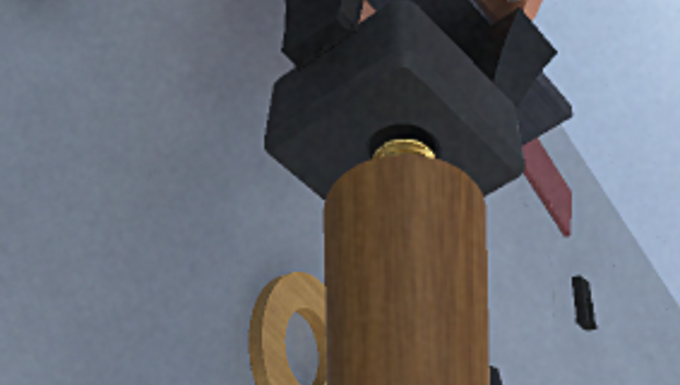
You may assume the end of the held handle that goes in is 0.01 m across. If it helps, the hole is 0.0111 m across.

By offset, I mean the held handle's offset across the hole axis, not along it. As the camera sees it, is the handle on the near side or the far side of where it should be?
the near side
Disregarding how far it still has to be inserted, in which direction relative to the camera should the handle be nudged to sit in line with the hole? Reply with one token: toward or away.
away
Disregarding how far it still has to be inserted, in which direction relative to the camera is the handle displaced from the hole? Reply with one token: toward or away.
toward
